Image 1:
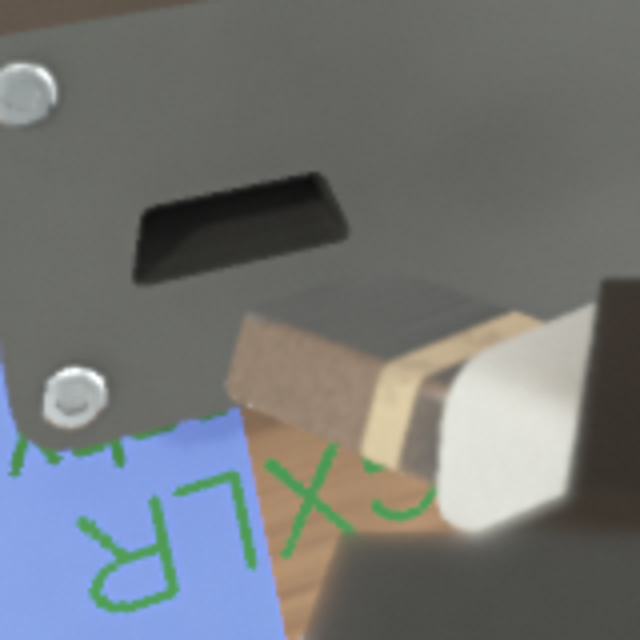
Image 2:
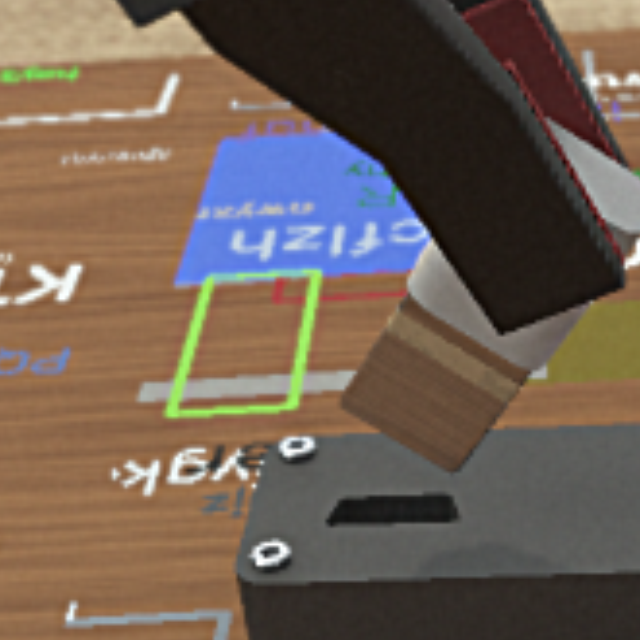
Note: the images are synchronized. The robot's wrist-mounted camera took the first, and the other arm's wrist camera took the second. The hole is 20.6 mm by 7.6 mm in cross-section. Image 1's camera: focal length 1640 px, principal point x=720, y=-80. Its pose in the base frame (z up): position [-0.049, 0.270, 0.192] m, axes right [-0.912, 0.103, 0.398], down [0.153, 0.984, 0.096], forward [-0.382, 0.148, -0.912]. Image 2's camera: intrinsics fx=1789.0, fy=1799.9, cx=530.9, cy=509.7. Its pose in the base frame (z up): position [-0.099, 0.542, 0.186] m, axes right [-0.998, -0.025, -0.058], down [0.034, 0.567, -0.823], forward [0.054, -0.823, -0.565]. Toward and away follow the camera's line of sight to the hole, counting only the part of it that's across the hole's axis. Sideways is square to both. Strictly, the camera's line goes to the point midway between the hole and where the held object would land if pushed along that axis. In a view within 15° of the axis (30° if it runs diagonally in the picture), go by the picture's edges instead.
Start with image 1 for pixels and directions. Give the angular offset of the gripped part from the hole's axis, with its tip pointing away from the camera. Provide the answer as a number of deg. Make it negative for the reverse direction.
-20
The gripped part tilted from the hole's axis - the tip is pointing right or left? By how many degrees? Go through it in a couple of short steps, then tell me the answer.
Tip at x=313, y=324
20 mm back along its center line: x=488, y=391
If it were straight, that would be at x=358, y=408
The difference has a component of 125.4 px right
At about 13.21 px/mm, that's 125.4 / 13.21 = 9.5 mm
Its back end leans asin(9.5 / 20) = 28° that way, so its tip points left
Answer: Left, 28°
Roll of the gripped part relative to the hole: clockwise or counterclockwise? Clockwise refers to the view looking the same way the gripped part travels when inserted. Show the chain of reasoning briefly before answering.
Across its tip, its midline runs from x=311, y=361 to x=316, y=286
Matched to the hole, that would run from x=316, y=359 to x=311, y=289
So it's rolled about 10° clockwise
Answer: Clockwise
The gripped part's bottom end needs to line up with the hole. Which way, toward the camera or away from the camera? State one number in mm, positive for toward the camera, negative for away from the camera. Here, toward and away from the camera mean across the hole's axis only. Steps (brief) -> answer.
Image 1: tip at x=313, y=324, hole at x=239, y=226
Image 2: tip at x=402, y=427, hole at x=394, y=509
Let g be the gap along the axis, d the offset away from image 1's camera, and s the offset to the right in image 1
s ≈ 1.8 mm
In image 1 it looks 10.6 mm out along the axis: 0.3 g + 0.95 d - 0.02 s = 10.6
In image 2 it looks 11.6 mm out along the axis: 0.83 g - 0.55 d + 0.08 s = 11.6
Solving: g = 17.5 mm, d = 5.7 mm
Answer: 5.7
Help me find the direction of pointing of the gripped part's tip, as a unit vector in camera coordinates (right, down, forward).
[-0.84, -0.15, 0.52]
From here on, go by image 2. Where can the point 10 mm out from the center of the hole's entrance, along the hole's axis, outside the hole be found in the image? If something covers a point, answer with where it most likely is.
x=387, y=454
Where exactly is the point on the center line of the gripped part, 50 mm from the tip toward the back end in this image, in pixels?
x=576, y=174
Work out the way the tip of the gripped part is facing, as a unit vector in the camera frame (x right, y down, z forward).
[-0.49, 0.61, 0.62]
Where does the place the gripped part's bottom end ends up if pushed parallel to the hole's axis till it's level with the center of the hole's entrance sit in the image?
x=413, y=527
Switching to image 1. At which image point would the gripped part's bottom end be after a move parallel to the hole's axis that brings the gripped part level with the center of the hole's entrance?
x=282, y=266
